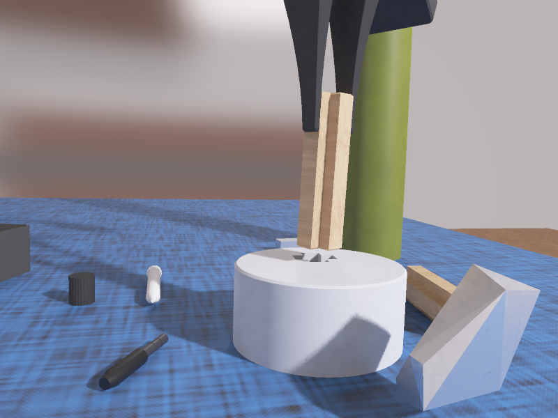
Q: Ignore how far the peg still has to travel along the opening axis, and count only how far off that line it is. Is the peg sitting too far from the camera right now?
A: No
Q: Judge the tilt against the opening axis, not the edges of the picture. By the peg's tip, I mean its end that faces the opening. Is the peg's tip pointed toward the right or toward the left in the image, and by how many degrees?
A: Toward the left, 1.9°
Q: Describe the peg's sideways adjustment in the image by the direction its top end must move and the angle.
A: Left, 1.9°
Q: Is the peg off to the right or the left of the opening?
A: It's off to the right.
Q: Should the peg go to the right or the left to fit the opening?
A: It should go to the left.
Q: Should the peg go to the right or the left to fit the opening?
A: It should go to the left.
